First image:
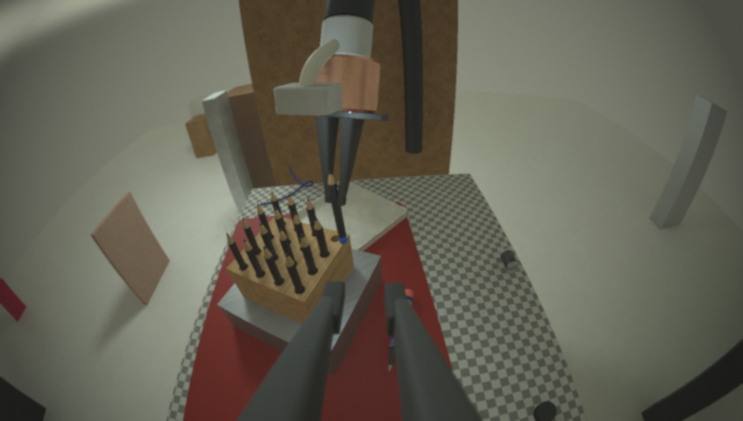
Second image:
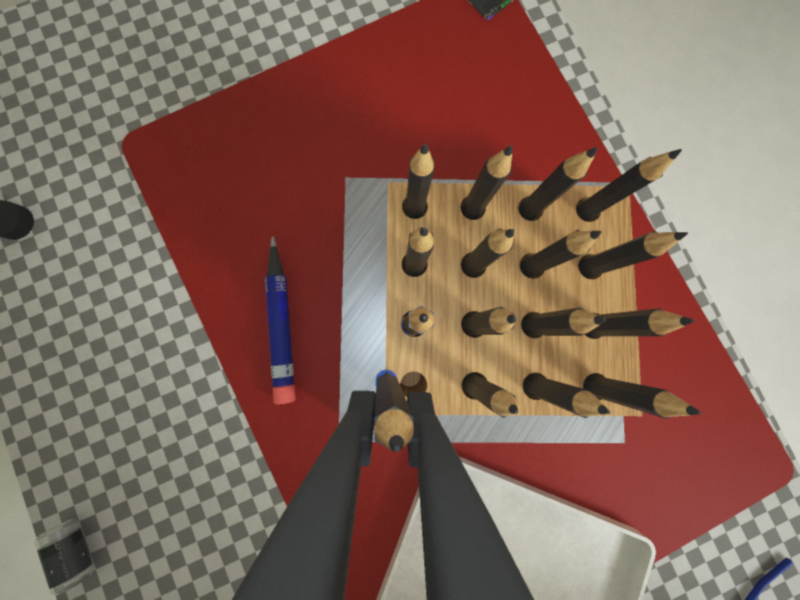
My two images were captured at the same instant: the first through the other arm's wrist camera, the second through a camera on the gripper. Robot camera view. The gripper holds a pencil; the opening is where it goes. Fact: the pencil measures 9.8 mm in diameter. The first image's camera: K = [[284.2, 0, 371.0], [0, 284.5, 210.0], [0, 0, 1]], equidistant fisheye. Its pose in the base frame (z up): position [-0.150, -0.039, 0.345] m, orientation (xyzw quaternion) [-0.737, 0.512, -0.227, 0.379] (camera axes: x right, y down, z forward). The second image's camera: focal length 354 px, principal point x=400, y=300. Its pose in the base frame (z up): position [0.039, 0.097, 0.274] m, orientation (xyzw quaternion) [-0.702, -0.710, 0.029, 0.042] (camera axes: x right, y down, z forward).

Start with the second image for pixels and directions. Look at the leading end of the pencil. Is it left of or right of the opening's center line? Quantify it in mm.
Left, 12.3 mm
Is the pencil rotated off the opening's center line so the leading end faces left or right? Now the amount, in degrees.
Left, 2°
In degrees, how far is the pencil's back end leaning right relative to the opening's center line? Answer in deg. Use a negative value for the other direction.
+2
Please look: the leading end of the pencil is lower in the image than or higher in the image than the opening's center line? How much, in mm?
Higher, 2.2 mm
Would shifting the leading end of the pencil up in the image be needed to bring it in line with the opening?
No
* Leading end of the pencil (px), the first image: x=343, y=241
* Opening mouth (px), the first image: x=335, y=238
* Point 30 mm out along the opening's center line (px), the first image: x=331, y=219
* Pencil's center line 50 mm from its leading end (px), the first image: x=336, y=208
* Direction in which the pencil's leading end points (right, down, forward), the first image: [0.09, 0.80, 0.59]
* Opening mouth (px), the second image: x=413, y=385
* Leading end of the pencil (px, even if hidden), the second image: x=386, y=380
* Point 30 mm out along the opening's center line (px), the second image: x=418, y=396
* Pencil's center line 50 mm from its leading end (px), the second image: x=389, y=401
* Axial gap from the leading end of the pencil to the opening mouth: 0.3 mm
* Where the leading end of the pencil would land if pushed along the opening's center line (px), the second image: x=386, y=380
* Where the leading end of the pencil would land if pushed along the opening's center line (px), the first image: x=343, y=242
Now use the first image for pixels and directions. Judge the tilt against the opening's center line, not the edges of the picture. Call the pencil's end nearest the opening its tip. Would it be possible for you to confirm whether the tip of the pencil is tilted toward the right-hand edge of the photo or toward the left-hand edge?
It is tilted toward the right-hand edge.
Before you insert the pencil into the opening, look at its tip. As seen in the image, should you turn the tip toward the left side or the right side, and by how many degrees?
The left side, 2 degrees
